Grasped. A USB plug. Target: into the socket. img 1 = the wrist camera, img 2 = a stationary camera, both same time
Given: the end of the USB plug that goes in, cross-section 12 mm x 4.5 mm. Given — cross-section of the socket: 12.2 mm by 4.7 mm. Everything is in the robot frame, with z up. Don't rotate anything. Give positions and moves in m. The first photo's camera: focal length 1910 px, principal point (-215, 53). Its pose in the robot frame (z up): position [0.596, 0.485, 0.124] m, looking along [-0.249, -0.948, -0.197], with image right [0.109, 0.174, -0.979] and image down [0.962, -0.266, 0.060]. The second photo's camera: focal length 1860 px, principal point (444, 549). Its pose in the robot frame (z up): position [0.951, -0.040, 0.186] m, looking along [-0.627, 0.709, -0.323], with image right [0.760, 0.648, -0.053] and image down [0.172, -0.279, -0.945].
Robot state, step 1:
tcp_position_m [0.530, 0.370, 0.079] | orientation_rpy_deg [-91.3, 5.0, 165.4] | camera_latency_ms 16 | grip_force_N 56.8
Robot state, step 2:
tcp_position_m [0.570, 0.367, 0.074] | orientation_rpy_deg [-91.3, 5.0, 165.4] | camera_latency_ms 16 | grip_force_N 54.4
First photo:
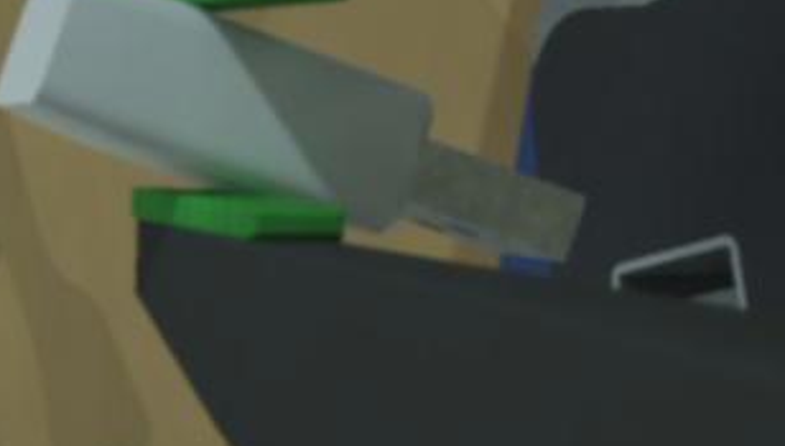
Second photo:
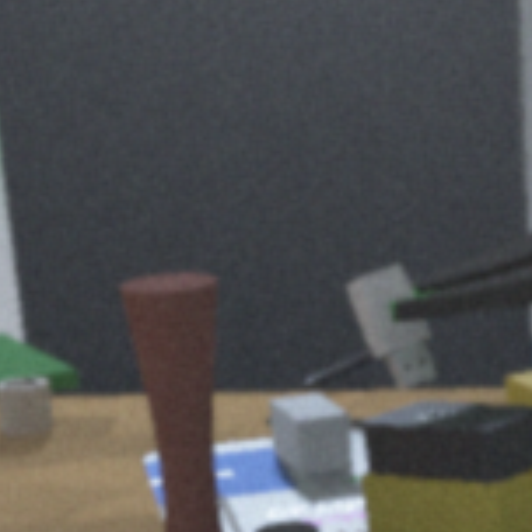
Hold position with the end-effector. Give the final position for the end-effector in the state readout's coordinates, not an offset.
[0.570, 0.367, 0.074]
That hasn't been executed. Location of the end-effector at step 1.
[0.530, 0.370, 0.079]
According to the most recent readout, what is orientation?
[-91.3, 5.0, 165.4]
